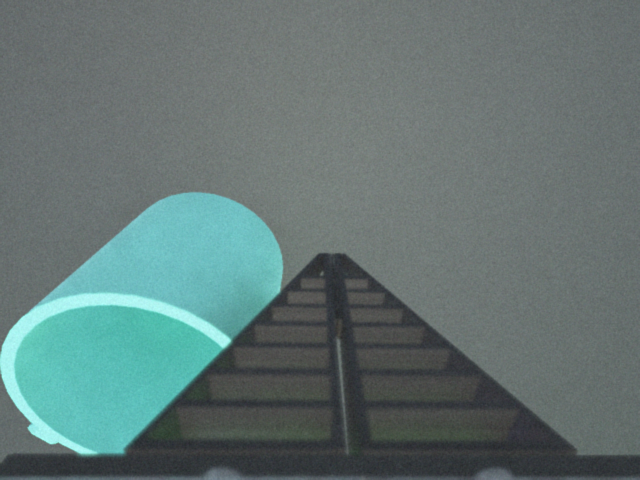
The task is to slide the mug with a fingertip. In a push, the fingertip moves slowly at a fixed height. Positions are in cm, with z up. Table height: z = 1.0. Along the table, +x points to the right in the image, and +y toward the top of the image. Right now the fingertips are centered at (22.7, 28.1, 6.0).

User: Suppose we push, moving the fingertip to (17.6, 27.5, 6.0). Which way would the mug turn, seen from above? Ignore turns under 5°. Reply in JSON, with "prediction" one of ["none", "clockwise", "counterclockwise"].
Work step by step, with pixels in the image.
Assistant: The push goes from (331, 261) to (174, 278).
In the image, it goes mostly left.
The center of mass is at (175, 311). Projected to the push's height, it's at (157, 344).
The push's line passes above the center of mass.
Pushing left, above the center of mass, turns it counterclockwise.
Answer: {"prediction": "counterclockwise"}

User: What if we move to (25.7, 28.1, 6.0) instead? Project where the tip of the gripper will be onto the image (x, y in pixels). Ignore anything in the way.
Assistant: (424, 261)

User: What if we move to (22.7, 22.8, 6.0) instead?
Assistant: (329, 378)

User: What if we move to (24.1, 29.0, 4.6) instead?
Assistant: (368, 218)

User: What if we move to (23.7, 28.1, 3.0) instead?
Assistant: (353, 222)

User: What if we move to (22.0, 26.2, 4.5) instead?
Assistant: (311, 285)

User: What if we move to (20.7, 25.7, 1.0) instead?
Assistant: (283, 251)

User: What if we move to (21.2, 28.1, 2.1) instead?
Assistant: (291, 214)
